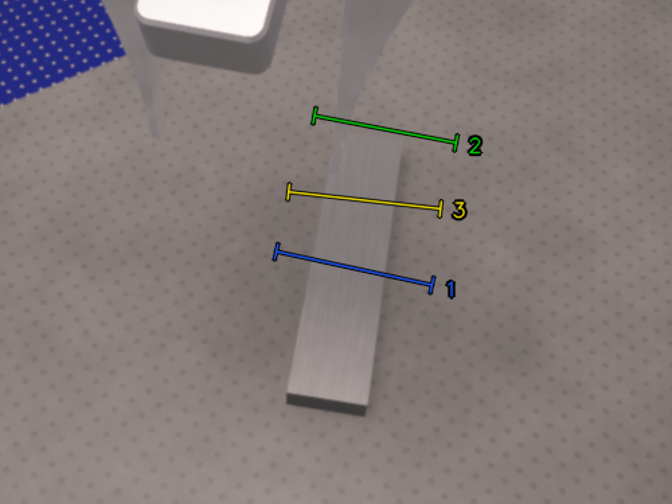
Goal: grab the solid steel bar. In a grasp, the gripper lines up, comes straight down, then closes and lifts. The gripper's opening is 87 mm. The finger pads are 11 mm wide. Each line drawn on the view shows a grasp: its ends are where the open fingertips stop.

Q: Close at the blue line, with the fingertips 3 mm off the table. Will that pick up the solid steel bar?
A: Yes.
